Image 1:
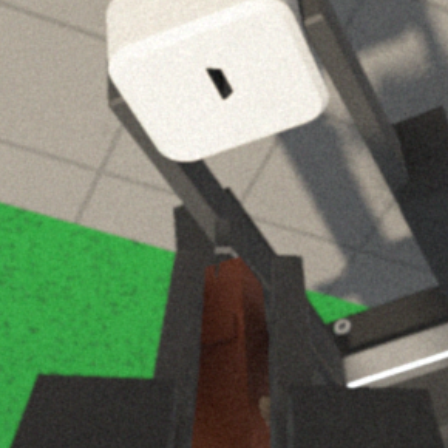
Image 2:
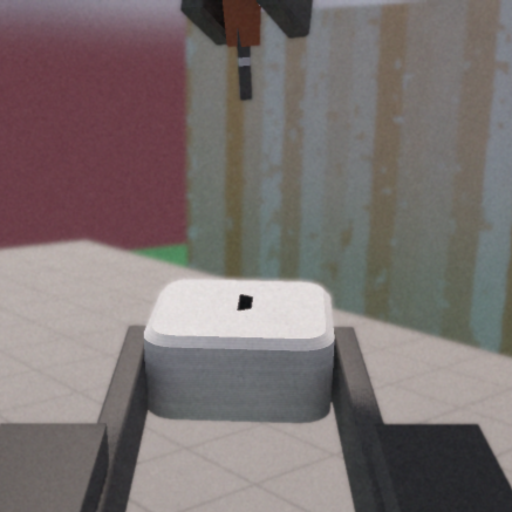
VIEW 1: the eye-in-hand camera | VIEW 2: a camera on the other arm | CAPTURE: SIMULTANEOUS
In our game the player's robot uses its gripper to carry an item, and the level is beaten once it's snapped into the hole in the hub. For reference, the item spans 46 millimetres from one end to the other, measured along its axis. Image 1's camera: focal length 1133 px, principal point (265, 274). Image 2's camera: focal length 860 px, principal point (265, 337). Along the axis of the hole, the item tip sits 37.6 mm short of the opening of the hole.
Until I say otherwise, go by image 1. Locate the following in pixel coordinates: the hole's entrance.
(220, 82)
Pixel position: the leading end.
(232, 232)
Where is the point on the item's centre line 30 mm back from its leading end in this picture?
(237, 392)
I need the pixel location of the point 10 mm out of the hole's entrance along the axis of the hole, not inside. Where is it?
(226, 122)
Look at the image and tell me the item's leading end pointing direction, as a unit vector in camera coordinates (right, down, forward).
[-0.04, -0.78, 0.63]
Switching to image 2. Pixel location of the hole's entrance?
(245, 302)
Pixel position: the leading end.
(245, 98)
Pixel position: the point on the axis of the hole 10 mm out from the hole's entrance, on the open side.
(245, 252)
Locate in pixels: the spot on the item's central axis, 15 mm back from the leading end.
(241, 8)
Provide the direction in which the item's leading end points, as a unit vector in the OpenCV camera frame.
[0.04, 0.93, 0.36]
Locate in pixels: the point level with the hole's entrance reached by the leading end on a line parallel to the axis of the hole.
(245, 295)
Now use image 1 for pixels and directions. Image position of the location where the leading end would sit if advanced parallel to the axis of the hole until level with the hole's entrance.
(212, 69)
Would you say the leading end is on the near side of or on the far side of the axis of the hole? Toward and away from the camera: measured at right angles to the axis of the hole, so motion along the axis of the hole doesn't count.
near side
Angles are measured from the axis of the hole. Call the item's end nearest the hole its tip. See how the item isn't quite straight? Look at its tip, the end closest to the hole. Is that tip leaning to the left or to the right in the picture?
Right
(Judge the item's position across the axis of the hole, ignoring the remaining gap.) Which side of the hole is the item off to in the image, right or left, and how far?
Left, 1.3 mm
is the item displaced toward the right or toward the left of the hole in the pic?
toward the left
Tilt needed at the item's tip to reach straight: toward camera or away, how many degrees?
Toward, 2°
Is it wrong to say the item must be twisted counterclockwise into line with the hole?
Yes
